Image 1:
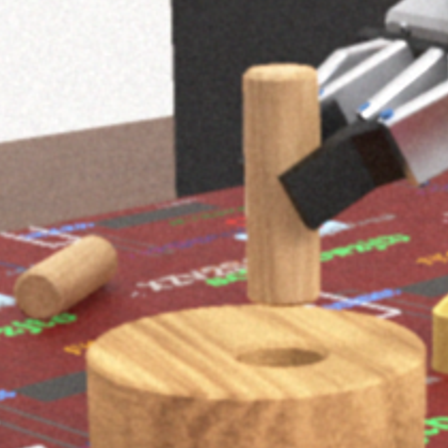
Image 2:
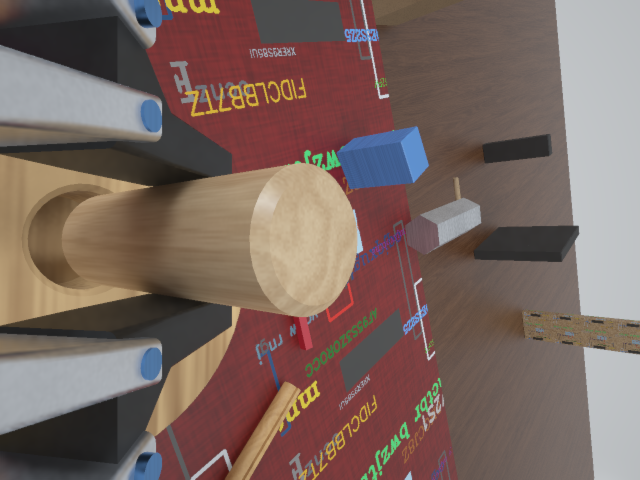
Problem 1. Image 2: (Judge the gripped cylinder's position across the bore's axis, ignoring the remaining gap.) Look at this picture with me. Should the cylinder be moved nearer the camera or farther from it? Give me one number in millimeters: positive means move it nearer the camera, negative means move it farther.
-2 mm
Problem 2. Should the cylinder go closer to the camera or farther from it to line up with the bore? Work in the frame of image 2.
Farther
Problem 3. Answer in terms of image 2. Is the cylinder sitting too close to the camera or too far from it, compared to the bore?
Too close
